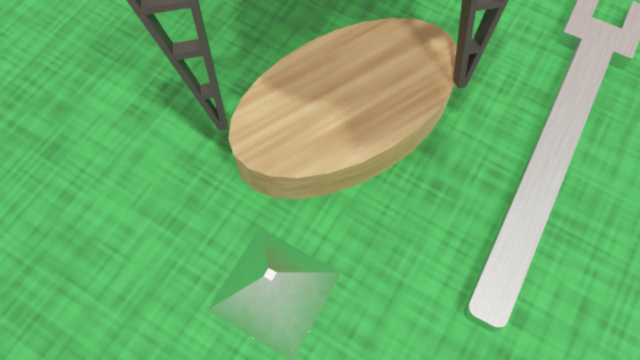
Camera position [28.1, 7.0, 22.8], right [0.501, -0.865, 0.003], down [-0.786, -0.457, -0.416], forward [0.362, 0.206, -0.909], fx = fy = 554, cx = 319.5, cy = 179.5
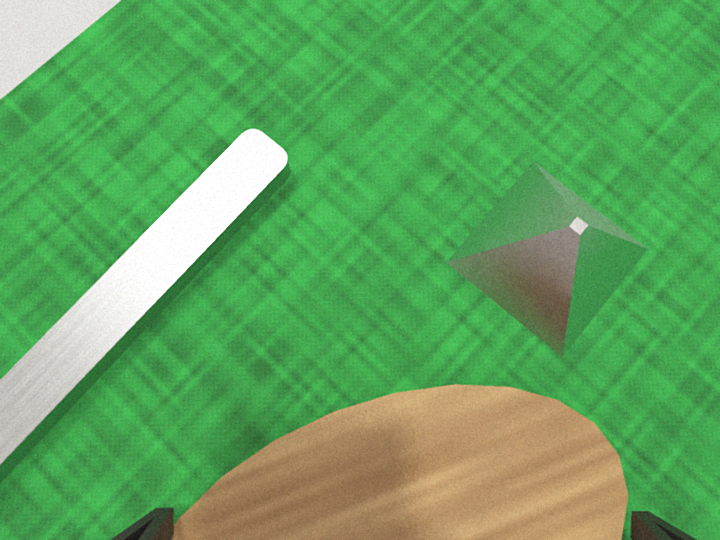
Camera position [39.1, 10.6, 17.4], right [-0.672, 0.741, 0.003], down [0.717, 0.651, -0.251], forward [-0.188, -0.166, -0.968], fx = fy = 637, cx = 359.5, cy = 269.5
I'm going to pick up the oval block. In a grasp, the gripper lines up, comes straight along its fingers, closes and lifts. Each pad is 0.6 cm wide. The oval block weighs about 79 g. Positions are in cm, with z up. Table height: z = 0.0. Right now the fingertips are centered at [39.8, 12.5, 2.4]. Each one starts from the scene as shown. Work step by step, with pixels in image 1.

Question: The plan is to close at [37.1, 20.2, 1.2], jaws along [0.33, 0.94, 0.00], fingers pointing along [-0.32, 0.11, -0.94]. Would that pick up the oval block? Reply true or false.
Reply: Open fingertips: [110, 24] and [234, 164]
Their height above the table: 1.2 cm
Way in: a finger hits the oval block at [244, 144].
Answer: false

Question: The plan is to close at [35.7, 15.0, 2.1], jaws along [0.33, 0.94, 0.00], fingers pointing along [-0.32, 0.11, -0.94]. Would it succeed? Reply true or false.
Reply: Open fingertips: [174, 80] and [321, 243]
Their height above the table: 2.1 cm
Way in: clear.
The fingers overlap it by 0.3 cm from their tips.
They meet a corner or a slope.
That's too steep for friction to hold.
Answer: false
